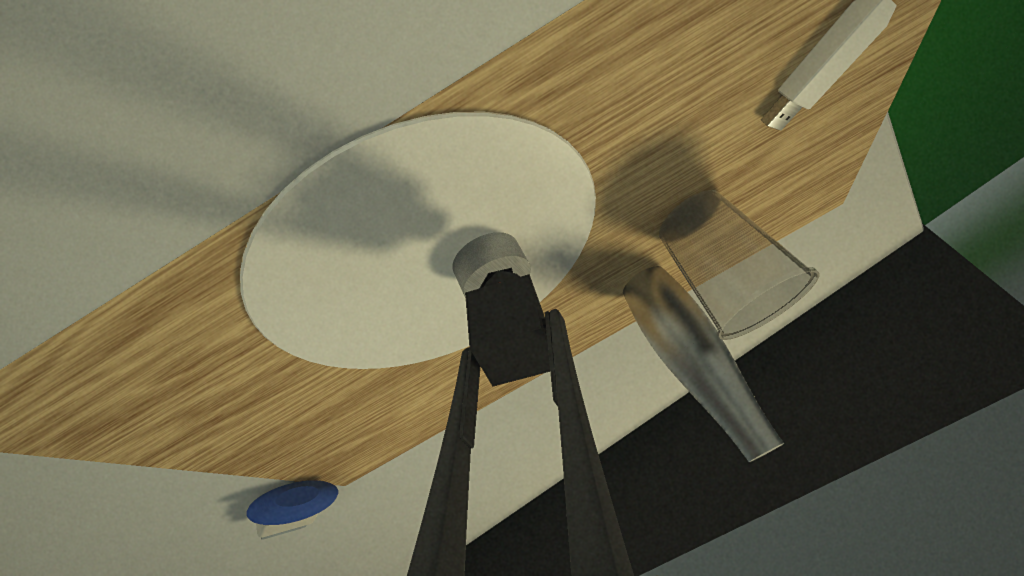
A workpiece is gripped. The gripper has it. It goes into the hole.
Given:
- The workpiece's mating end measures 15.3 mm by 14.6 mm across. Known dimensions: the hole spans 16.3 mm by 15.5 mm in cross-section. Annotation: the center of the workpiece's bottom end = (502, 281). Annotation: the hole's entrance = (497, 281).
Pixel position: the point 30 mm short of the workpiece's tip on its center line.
(513, 346)
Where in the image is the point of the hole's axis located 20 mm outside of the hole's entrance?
(518, 321)
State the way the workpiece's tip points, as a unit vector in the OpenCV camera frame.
[-0.13, -0.71, 0.69]
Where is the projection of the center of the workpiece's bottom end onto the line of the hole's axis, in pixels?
(506, 298)
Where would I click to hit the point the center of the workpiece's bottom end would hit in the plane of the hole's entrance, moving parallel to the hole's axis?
(493, 263)
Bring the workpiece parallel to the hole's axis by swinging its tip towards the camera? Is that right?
yes
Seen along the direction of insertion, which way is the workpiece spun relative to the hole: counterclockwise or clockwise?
It's spun clockwise.
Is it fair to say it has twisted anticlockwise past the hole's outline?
No
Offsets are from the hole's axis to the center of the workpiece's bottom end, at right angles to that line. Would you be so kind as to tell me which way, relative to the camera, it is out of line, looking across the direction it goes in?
Toward the camera
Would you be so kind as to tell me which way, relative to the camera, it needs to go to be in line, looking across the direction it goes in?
Away from the camera
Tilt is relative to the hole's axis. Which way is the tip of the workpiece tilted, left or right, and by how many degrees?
Right, 13.0 degrees
